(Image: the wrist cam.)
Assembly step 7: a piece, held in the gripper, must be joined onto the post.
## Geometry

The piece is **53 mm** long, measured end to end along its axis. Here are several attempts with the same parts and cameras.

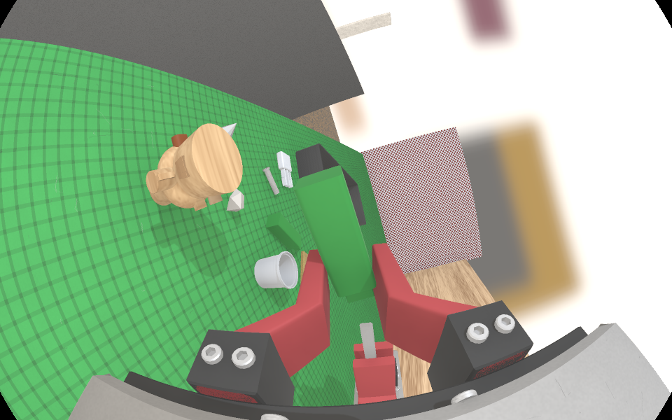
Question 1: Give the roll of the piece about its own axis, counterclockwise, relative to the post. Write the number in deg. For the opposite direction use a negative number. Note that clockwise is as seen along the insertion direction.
6

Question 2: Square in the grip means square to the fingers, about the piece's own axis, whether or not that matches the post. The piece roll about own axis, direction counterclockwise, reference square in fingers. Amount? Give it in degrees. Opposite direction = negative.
0

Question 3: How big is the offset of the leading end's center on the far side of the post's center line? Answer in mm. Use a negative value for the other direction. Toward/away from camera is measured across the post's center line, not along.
2

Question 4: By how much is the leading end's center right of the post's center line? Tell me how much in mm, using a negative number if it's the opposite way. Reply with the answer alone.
0
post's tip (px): (366, 324)
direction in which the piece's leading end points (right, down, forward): [0.31, 0.88, 0.35]

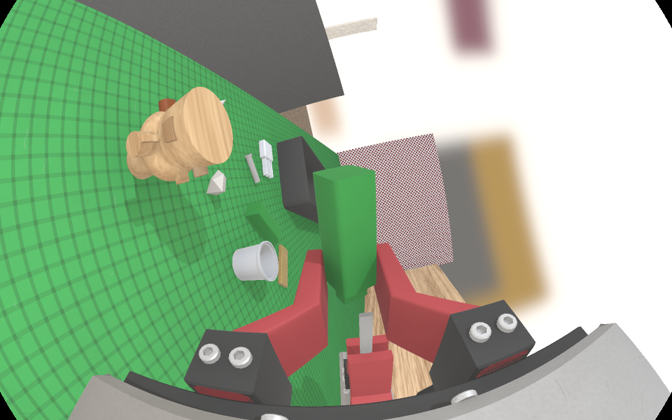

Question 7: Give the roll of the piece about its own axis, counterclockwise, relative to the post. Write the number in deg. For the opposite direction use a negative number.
29

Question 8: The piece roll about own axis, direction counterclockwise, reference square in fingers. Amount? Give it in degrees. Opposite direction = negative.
29

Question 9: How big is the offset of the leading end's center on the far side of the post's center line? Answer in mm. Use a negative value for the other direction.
6

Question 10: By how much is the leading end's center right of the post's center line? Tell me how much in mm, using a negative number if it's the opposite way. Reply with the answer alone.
-6
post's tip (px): (366, 314)
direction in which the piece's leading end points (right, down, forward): [0.08, 0.92, 0.38]

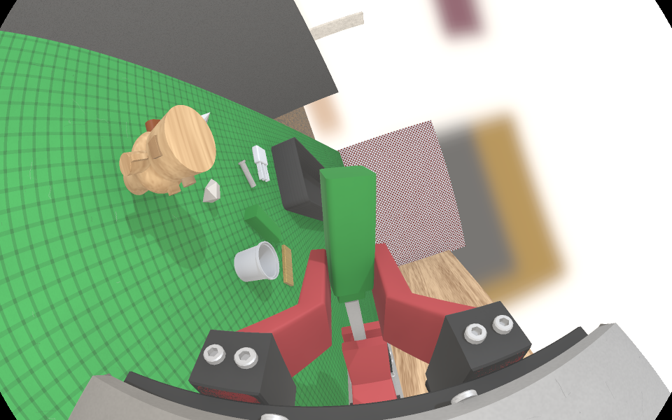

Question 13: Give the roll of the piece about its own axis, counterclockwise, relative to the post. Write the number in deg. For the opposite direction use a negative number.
11

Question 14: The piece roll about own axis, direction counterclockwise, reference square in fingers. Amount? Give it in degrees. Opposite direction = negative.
11

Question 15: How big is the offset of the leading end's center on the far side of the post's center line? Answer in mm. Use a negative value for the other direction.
0
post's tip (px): (351, 300)
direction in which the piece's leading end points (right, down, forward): [0.05, 0.93, 0.37]

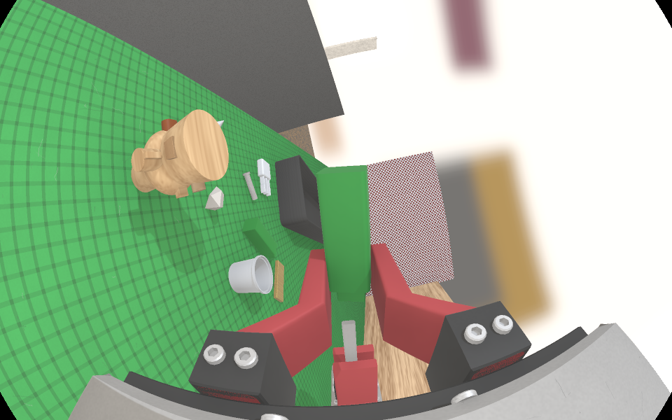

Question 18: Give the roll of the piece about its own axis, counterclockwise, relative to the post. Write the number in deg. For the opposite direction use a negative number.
-10

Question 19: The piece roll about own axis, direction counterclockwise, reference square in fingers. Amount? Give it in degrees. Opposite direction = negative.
-10

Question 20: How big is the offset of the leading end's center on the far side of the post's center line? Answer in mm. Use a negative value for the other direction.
2

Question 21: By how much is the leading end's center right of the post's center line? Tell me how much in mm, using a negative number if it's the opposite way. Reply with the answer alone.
3
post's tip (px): (348, 322)
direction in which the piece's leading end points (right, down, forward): [0.08, 0.95, 0.30]

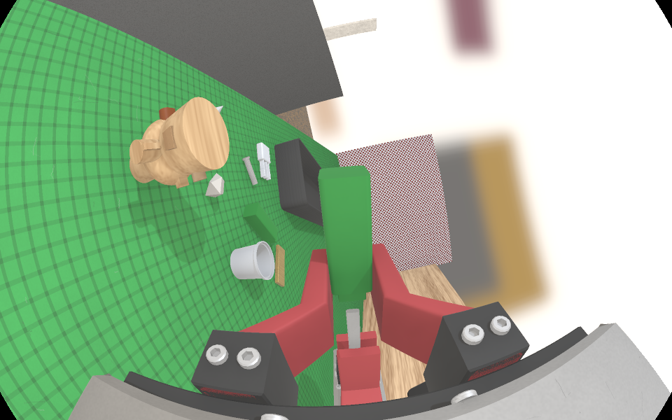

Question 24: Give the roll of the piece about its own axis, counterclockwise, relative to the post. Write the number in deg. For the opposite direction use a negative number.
0

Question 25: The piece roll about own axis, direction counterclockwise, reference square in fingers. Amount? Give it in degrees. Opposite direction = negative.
0

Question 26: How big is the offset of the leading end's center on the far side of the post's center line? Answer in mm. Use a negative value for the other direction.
0

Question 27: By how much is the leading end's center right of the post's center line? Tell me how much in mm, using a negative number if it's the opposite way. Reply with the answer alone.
0
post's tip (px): (352, 310)
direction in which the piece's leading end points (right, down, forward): [0.08, 0.92, 0.37]

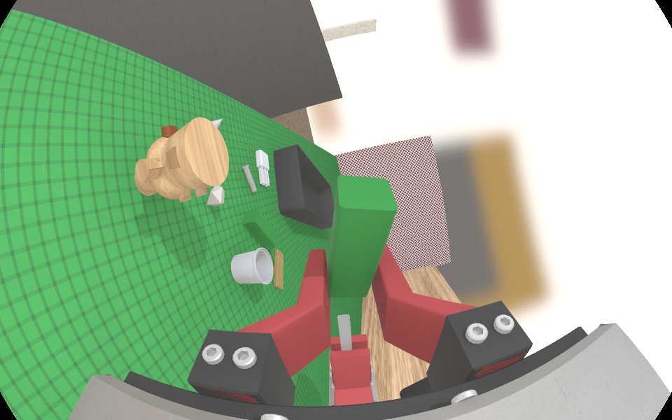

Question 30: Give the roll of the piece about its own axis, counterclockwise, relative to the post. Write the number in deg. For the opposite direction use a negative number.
0

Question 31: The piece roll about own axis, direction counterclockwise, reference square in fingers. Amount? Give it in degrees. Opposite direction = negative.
-1

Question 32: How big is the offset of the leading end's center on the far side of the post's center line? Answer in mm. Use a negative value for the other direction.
-2

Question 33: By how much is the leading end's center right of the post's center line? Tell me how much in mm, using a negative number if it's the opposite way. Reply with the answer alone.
2
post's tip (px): (343, 316)
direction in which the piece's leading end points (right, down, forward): [-0.09, 0.77, 0.63]

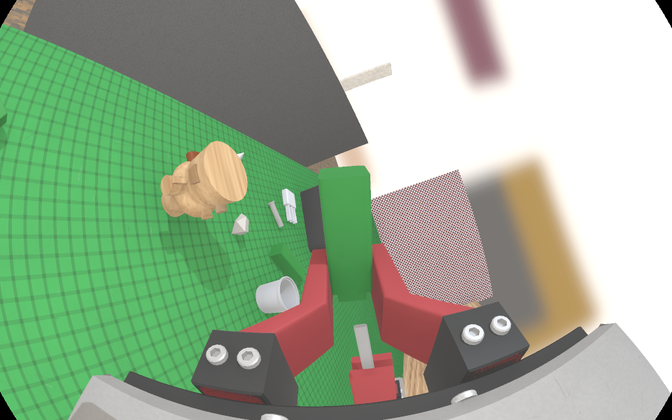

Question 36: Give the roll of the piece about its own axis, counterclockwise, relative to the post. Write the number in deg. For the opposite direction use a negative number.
5

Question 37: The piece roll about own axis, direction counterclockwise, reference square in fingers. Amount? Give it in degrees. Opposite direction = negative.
-1

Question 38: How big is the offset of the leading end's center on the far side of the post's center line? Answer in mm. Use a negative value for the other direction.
1

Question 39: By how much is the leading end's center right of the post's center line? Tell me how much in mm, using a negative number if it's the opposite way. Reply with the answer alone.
-1
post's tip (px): (360, 325)
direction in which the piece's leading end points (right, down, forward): [0.08, 0.92, 0.37]

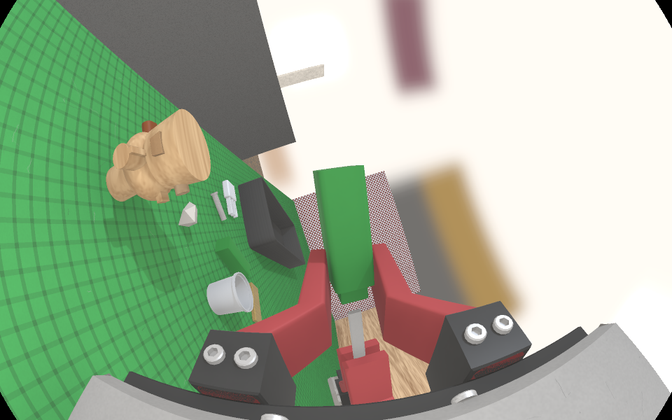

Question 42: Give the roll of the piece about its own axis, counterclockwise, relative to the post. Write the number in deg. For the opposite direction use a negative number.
0

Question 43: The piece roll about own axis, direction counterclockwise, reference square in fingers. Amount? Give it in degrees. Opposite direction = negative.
13

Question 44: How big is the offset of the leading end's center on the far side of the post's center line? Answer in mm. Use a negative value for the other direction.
0

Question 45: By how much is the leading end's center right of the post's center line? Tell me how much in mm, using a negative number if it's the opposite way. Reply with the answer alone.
0
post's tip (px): (354, 311)
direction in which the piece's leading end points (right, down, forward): [0.13, 0.97, 0.20]
